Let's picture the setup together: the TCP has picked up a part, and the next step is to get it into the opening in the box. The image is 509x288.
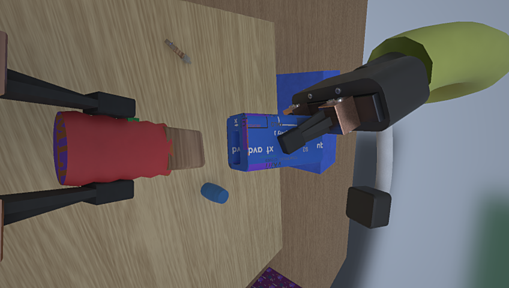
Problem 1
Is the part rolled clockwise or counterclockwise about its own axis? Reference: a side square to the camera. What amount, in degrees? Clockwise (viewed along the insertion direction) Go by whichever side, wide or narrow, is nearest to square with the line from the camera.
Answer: Counterclockwise, 9 degrees
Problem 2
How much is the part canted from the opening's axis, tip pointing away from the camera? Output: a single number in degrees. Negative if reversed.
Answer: 29
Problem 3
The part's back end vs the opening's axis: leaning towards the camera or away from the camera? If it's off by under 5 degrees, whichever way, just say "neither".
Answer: Towards
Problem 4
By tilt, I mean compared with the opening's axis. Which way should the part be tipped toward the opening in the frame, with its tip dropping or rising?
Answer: rising
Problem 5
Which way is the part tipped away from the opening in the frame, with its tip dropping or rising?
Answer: dropping
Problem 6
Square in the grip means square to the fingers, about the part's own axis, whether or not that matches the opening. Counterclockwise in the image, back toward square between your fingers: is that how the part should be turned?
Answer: No
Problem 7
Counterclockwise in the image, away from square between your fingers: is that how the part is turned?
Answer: Yes
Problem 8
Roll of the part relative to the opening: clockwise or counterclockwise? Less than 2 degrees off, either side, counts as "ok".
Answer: Counterclockwise
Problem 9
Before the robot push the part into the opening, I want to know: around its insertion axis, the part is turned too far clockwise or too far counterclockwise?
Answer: Too far counterclockwise
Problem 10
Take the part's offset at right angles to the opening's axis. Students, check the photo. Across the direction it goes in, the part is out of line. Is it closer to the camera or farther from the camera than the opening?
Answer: Farther
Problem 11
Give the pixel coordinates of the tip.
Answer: (196, 149)
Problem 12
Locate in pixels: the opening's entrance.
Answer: (235, 147)
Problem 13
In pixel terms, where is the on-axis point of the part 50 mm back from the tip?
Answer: (113, 148)
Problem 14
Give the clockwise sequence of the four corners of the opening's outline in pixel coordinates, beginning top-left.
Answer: (231, 130), (239, 129), (240, 165), (232, 164)
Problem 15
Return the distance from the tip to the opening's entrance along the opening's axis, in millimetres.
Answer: 25.1 mm
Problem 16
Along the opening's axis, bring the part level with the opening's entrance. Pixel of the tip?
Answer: (232, 147)
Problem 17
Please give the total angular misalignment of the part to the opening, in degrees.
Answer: 29 degrees
